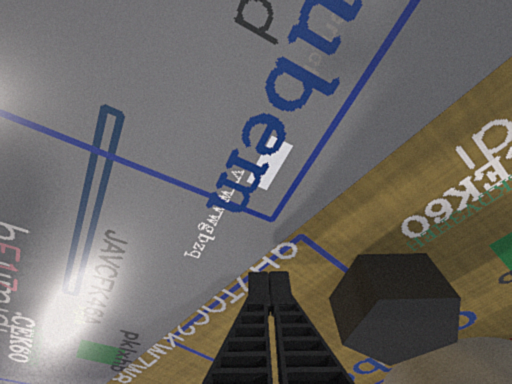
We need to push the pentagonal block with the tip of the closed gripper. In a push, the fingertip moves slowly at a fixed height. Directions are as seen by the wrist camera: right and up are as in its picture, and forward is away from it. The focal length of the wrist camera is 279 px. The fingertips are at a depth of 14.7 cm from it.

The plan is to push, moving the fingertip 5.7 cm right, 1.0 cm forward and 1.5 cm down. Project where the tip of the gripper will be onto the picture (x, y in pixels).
(367, 297)

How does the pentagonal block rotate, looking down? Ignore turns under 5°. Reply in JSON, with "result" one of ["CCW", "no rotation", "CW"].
{"result": "no rotation"}
